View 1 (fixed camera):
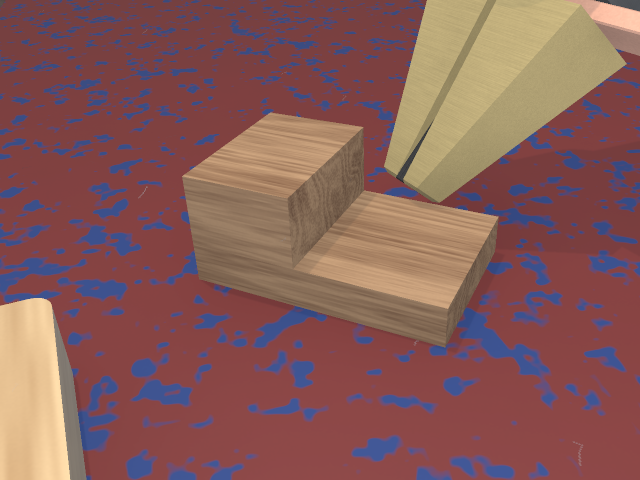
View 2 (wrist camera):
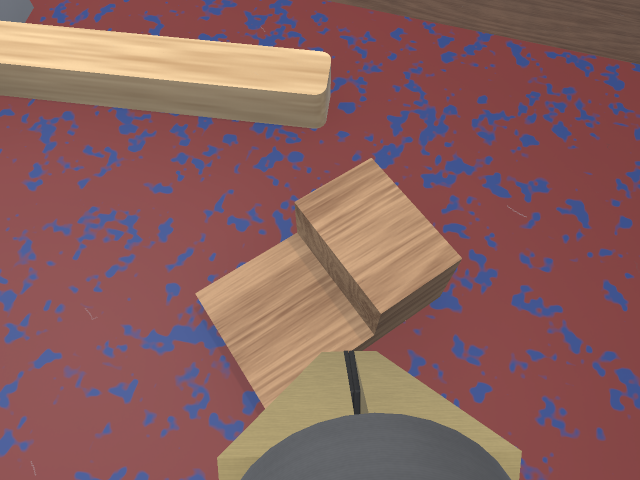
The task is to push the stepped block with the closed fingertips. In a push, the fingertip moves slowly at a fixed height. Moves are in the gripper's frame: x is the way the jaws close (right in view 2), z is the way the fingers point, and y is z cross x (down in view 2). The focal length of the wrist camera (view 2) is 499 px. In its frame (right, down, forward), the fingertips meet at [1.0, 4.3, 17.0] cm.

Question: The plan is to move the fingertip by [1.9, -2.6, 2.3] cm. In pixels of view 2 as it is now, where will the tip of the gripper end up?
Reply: [396, 272]

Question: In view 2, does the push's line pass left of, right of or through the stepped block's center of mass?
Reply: Right of it

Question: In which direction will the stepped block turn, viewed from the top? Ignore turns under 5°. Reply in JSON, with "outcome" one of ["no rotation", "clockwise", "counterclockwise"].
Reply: {"outcome": "counterclockwise"}
